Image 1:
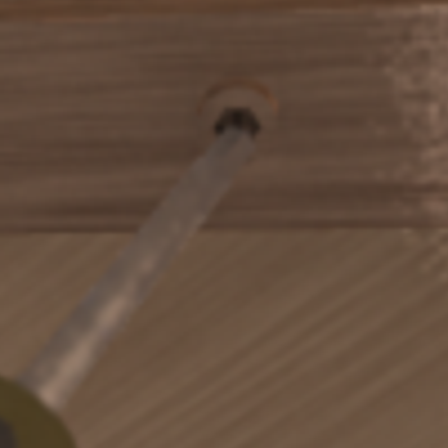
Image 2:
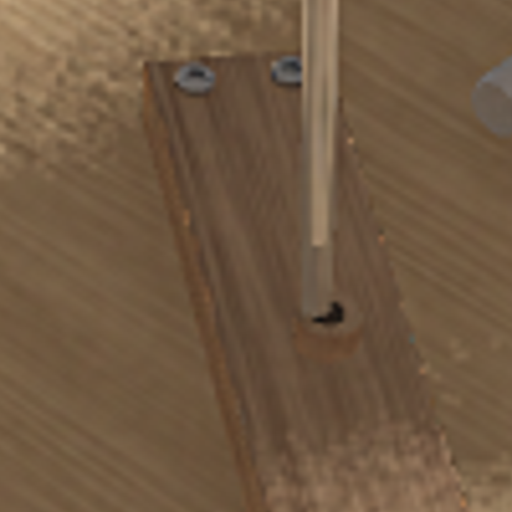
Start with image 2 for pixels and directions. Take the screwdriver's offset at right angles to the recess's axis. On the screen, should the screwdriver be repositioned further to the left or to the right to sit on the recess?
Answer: It should be repositioned further to the right.

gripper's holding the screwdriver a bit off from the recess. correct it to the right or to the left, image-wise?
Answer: to the right

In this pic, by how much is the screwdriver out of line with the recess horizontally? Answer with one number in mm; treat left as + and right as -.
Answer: +1.6 mm

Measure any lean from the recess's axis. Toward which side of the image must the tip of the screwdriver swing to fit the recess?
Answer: Left

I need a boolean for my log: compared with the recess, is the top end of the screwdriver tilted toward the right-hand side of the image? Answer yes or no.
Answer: no

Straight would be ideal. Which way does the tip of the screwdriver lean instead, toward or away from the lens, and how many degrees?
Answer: Toward the lens, 12.4°

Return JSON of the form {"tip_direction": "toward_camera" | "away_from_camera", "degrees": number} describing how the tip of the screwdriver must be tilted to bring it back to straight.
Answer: {"tip_direction": "away_from_camera", "degrees": 12.4}

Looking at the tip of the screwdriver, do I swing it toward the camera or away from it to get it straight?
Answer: Away
